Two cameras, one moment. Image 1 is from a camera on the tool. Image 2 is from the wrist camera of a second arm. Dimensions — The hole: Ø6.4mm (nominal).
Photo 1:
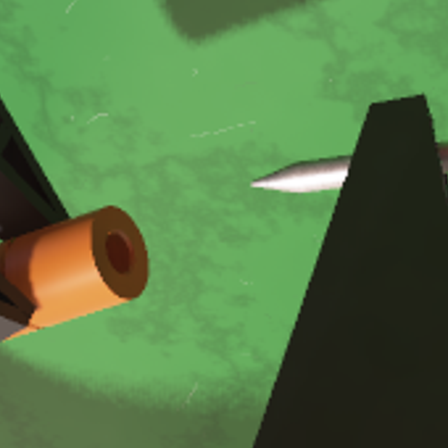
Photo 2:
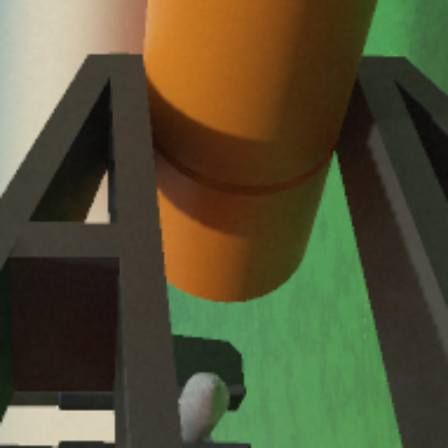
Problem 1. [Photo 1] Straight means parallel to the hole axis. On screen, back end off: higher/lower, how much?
Lower, 10°
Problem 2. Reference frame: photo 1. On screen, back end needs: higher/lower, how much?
Higher, 10°
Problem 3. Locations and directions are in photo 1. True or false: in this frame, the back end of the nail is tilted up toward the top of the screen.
False
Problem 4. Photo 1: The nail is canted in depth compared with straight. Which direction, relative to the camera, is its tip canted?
Toward the camera
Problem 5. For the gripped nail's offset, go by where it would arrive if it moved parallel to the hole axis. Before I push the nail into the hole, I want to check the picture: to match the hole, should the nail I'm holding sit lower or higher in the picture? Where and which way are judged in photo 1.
lower
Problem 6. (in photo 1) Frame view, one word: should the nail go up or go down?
down
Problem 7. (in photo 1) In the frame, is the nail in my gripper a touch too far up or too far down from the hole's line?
up
